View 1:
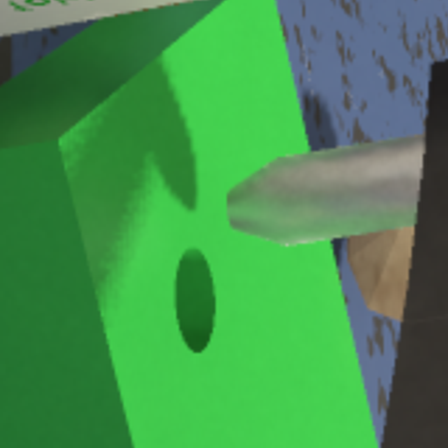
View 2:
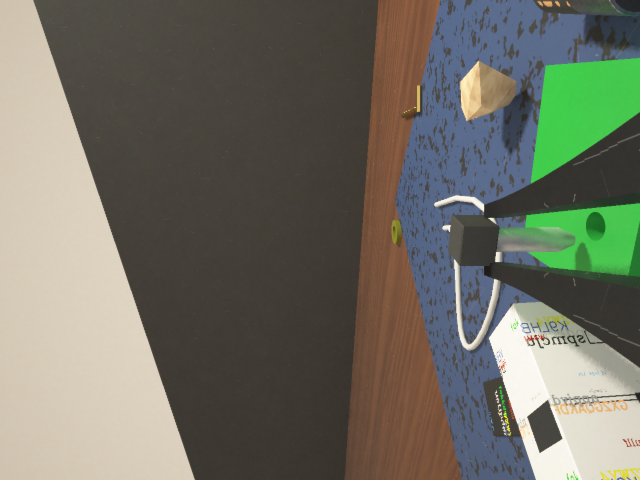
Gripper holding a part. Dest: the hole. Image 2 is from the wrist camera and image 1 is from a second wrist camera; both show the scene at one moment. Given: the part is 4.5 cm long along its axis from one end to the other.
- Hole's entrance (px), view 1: (195, 299)
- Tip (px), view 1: (232, 209)
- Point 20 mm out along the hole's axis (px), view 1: (374, 273)
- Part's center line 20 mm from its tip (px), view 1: (409, 180)
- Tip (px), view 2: (572, 239)
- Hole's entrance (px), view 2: (595, 226)
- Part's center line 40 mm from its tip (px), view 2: (467, 239)
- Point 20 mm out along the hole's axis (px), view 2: (542, 228)
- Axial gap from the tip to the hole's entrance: 4 mm
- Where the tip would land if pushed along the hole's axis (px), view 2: (582, 239)
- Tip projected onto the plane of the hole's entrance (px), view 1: (199, 214)

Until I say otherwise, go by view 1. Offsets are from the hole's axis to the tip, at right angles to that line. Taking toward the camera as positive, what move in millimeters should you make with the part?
3 mm

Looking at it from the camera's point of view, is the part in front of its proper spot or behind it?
behind

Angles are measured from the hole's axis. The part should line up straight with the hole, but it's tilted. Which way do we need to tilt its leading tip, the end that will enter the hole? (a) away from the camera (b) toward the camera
a

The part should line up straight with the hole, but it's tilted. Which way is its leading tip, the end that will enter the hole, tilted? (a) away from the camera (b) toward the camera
b

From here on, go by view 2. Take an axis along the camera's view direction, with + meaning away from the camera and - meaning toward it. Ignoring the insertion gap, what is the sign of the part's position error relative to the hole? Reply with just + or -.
+
